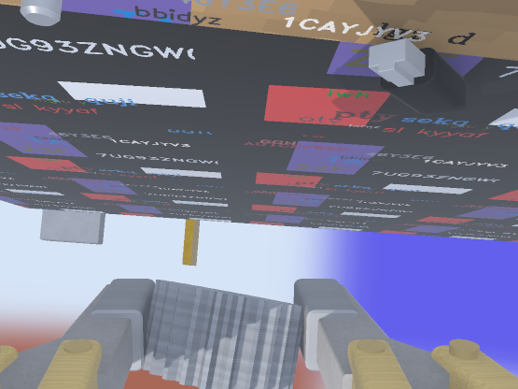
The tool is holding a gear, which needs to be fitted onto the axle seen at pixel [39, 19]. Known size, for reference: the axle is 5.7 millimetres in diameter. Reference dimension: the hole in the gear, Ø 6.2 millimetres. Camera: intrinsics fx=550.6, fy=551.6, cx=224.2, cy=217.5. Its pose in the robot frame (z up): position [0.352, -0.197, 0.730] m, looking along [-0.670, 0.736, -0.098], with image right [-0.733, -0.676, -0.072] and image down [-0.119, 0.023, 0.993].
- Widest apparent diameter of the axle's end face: 30 px
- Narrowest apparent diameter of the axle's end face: 11 px
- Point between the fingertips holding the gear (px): (224, 304)
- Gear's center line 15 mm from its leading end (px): (218, 362)
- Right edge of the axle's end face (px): (54, 21)
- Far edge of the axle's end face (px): (42, 25)
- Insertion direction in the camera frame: [0.07, -0.99, 0.10]
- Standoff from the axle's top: 39.9 mm
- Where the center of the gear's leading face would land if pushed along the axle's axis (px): (243, 114)
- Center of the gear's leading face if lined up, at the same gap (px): (10, 287)

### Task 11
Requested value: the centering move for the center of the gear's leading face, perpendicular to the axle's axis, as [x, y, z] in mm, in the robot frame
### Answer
[51.8, -8.9, 0.0]

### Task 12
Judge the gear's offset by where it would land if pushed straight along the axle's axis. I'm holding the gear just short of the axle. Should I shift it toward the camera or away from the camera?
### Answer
I should shift it toward the camera.

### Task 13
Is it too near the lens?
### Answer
No

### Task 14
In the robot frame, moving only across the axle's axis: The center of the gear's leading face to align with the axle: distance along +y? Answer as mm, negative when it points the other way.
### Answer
-8.9

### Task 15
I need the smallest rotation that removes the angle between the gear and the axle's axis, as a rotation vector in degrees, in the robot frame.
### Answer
[3, -5, 0]

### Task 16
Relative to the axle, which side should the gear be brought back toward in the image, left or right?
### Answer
Left

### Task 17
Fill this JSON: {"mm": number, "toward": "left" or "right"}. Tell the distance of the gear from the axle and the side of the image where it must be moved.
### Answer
{"mm": 37.6, "toward": "left"}

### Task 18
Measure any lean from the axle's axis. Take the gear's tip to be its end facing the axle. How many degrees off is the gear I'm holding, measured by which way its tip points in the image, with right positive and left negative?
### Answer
6°
